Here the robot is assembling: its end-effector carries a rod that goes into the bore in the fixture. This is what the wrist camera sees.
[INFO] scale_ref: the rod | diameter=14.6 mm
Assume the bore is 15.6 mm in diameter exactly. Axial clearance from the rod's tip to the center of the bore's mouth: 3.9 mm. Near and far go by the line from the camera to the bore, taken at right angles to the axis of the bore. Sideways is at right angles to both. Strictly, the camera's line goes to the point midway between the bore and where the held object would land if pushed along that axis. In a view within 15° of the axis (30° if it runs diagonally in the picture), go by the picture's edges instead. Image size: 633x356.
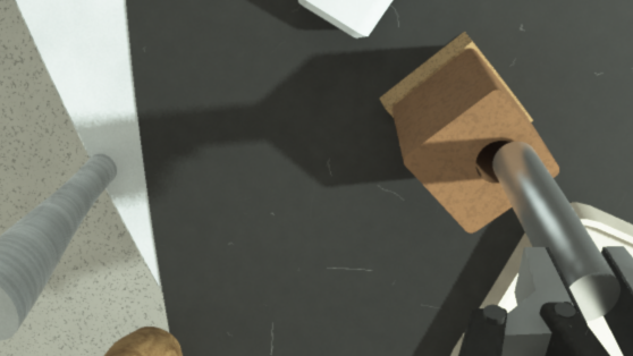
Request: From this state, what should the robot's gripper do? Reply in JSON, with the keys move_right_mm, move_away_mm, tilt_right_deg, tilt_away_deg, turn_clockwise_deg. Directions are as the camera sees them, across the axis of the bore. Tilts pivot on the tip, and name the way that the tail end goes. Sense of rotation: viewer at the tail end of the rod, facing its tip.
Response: {"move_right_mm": -4.5, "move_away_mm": -0.2, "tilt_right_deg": -2, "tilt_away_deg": 1, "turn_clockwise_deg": 0}
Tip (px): (514, 162)
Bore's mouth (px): (499, 162)
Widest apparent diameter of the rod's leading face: 46 px
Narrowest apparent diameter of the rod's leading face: 39 px
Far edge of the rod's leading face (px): (523, 179)
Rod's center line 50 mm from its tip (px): (568, 254)
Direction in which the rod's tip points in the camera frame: [-0.01, -0.56, 0.83]
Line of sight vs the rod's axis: 32°
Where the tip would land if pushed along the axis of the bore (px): (511, 156)
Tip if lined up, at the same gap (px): (502, 168)
